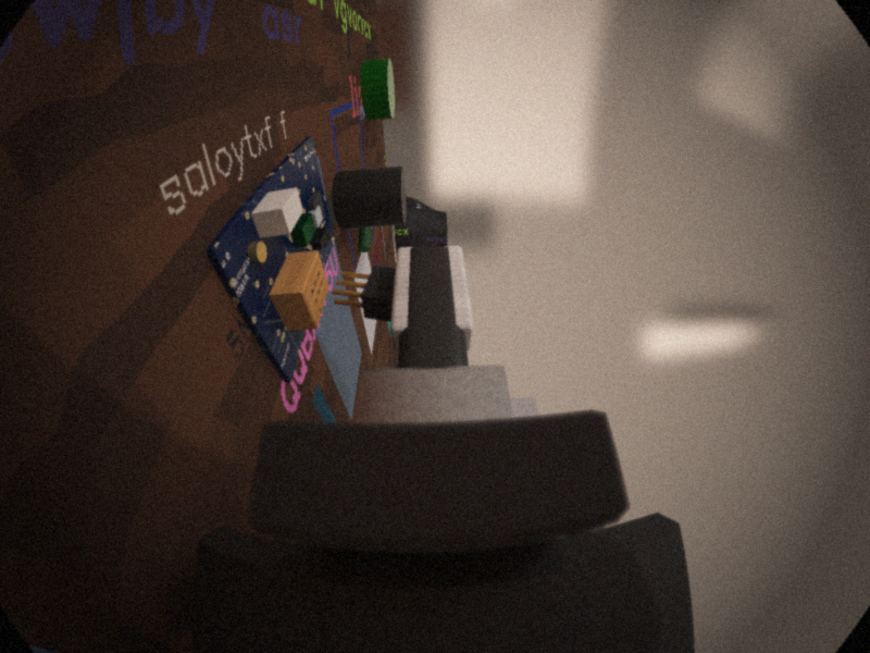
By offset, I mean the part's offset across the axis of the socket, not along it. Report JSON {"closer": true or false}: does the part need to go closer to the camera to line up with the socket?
{"closer": false}
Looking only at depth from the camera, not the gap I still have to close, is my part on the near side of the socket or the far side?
It's on the near side.
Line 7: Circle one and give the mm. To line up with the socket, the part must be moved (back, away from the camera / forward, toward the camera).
Back, away from the camera, 2.2 mm
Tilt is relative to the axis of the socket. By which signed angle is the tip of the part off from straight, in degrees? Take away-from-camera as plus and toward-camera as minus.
+5.2°
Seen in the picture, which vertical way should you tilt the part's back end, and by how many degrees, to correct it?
Up, 9.9°
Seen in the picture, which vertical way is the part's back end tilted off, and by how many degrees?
Down, 9.9°
